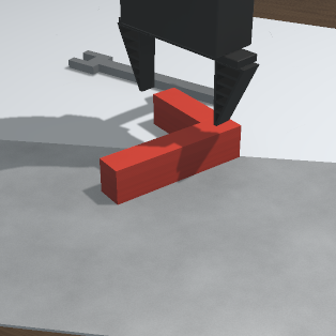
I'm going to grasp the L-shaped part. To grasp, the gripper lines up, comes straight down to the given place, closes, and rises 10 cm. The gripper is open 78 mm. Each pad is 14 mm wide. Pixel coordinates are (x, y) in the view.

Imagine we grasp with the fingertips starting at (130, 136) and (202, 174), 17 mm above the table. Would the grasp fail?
No.
